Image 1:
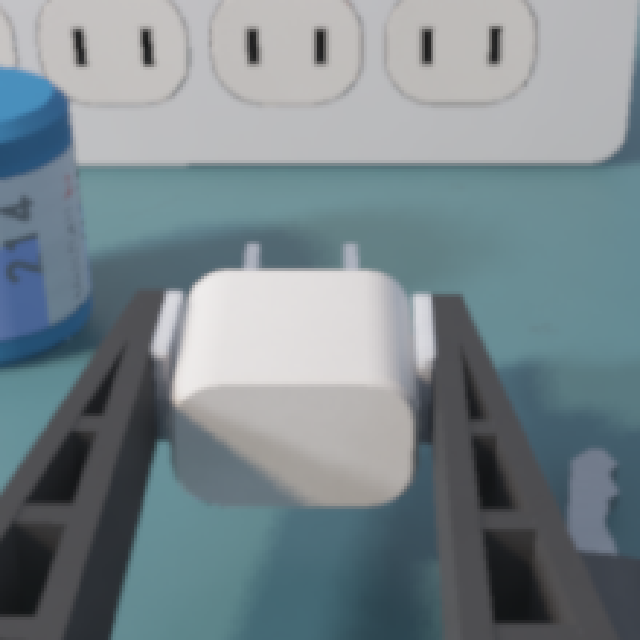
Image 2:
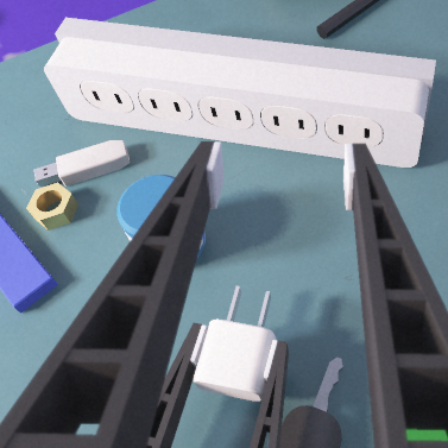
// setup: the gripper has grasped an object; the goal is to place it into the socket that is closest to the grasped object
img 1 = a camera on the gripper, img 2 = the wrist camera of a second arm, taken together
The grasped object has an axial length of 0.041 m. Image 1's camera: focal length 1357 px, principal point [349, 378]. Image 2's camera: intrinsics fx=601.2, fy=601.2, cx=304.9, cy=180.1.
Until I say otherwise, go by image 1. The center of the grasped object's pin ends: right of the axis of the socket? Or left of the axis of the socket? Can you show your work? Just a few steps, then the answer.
Tip at [302, 265], socket at [286, 46]
Gap along the axis ≈ 89.2 mm
Pushed straight in, it lands at [324, 56]
Its miss has a component of 38.2 px right
Scale that way ≈ 5.34 px/mm
Offset = 38.2 / 5.34 = 7.2 mm
So: Right
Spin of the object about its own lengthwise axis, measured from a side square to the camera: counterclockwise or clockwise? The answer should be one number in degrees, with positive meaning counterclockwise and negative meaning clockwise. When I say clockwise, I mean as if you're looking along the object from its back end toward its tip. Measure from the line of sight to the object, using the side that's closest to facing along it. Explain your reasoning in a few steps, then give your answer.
Across its tip, its midline runs from [248, 264] to [356, 265]
Square to the camera, that would run from [248, 262] to [356, 267]
So it's rolled about 3° counterclockwise
So: 3
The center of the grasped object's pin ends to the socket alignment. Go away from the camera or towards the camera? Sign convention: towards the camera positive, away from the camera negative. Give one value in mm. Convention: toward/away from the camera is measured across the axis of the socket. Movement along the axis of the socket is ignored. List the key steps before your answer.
Image 1: tip at [302, 265], socket at [286, 46]
Image 2: tip at [254, 290], socket at [288, 122]
Let g be the gap along the axis, d the offset away from image 1's camera, and s the offset to the right in image 1
s ≈ 7.2 mm
In image 1 it looks 27.0 mm out along the axis: 0.3 g + 0.95 d - 0.04 s = 27.0
In image 2 it looks 70.3 mm out along the axis: 0.79 g + 0.61 d - 0.07 s = 70.3
Solving: g = 89.2 mm, d = 0.6 mm
So: 0.6
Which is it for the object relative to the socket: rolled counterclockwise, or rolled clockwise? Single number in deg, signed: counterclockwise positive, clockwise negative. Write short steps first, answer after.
Across its tip, its midline runs from [248, 264] to [356, 265]
Matched to the socket, that would run from [248, 265] to [356, 264]
So it's rolled about 1° clockwise
So: -1
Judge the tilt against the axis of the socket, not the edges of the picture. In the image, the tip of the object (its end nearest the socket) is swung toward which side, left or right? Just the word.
left
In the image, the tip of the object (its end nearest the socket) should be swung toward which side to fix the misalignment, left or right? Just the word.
right
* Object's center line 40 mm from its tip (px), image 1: [294, 441]
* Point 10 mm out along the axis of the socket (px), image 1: [283, 63]
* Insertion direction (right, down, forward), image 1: [0.02, -0.51, 0.86]
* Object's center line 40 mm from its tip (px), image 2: [228, 388]
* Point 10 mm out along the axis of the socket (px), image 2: [283, 138]
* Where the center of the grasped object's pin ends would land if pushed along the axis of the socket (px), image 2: [302, 126]
